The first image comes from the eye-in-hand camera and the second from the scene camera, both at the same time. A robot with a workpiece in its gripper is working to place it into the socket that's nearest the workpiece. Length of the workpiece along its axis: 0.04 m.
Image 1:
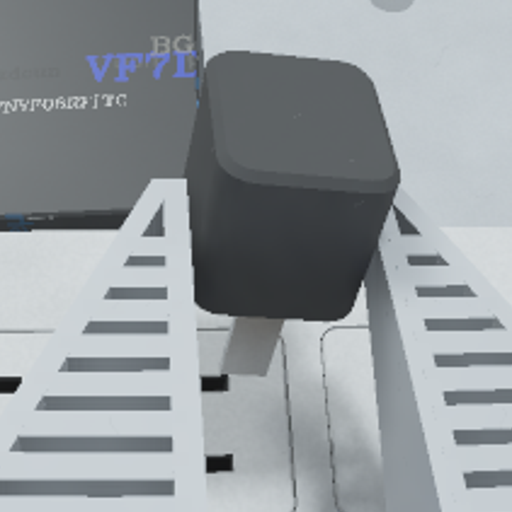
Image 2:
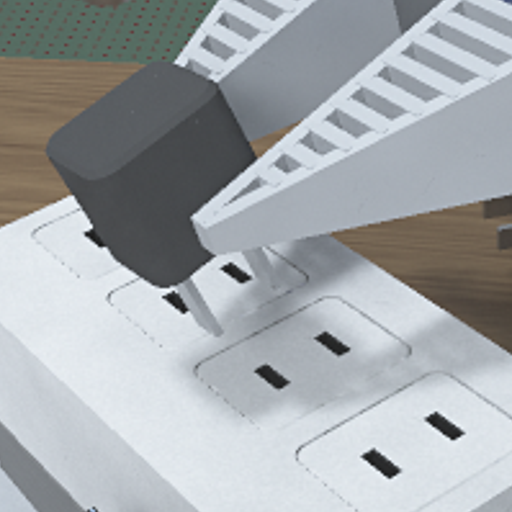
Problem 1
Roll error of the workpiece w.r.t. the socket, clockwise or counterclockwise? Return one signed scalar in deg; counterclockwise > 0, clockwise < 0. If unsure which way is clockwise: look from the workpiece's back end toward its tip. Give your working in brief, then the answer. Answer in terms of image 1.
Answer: Across its tip, its midline runs from (215, 335) to (260, 338)
Matched to the socket, that would run from (215, 335) to (260, 338)
So it's rolled about 0°
So: 0
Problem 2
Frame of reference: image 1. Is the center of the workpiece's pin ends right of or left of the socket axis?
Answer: right
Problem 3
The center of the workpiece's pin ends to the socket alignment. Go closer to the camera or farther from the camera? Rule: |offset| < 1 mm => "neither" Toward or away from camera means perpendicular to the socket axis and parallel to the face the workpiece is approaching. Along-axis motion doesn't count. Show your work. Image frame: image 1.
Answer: Image 1: tip at (238, 337), socket at (205, 423)
Image 2: tip at (241, 306), socket at (302, 360)
Let g be the gap along the axis, d the offset away from image 1's camera, and s the offset to the right in image 1
s ≈ 2.5 mm
In image 1 it looks 12.4 mm out along the axis: 0.39 g + 0.92 d - 0.02 s = 12.4
In image 2 it looks 10.5 mm out along the axis: 0.8 g - 0.18 d + 0.58 s = 10.5
Solving: g = 13.1 mm, d = 8.0 mm
So: closer
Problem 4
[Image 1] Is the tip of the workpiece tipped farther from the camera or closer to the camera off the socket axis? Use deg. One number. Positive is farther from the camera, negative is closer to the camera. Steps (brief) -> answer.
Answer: If it were straight, the workpiece would be seen about 27° from end-on
It's seen about 43° from end-on
Its back end leans 43 - 27 = 16° farther from the camera, so its tip points closer to the camera
So: -16
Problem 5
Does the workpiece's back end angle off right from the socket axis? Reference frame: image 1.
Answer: yes
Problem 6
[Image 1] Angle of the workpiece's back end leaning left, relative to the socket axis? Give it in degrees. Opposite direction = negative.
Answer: -4
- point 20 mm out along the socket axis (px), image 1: (214, 364)
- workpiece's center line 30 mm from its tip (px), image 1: (285, 174)
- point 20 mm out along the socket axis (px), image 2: (285, 263)
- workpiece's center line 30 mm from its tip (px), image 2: (157, 163)
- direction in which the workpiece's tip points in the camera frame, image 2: [0.37, 0.69, 0.62]
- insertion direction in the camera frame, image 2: [0.11, 0.77, 0.63]
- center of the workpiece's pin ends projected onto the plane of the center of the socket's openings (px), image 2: (253, 368)
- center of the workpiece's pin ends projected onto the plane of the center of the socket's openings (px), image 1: (230, 377)
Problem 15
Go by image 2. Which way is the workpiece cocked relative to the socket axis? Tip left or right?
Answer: right
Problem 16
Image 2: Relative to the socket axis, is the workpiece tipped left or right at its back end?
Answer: left
